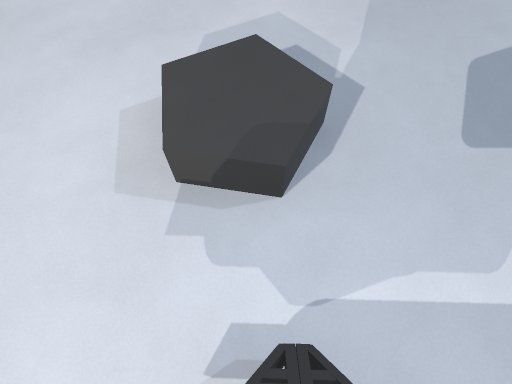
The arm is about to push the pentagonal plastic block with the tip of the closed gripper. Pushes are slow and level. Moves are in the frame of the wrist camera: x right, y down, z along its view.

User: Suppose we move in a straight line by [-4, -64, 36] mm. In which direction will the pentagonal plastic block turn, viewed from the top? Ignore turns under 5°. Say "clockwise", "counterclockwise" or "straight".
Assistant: counterclockwise

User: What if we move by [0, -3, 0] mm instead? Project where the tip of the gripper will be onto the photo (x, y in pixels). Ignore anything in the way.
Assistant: [295, 342]

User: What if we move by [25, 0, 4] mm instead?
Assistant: [377, 345]

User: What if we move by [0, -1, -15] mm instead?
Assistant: [302, 376]

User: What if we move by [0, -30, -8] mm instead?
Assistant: [298, 250]
